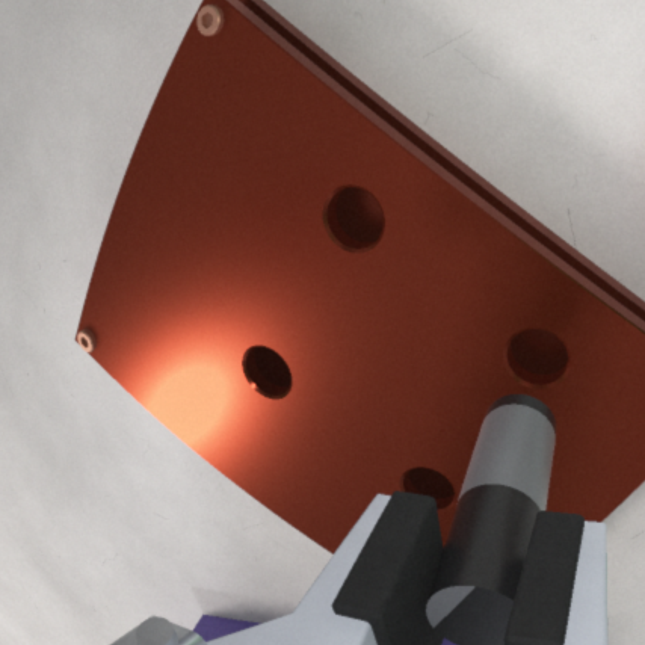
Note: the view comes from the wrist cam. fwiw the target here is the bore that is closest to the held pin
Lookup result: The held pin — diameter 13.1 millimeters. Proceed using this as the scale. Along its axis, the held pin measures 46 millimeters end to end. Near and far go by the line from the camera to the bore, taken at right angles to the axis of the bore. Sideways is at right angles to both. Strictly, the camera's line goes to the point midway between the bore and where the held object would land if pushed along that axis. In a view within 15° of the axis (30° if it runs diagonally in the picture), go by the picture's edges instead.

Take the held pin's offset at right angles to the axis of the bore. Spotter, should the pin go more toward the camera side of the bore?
No

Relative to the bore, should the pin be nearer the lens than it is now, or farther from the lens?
Farther

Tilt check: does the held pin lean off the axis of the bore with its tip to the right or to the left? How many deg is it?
2.2° left

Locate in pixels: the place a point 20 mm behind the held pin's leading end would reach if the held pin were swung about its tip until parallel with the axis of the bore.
(499, 494)

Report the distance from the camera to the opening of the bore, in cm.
14.5 cm

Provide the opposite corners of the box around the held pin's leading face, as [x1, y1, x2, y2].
[484, 394, 556, 454]

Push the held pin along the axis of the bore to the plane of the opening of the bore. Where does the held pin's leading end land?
(542, 357)

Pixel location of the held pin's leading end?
(520, 425)

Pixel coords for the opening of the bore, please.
(537, 359)
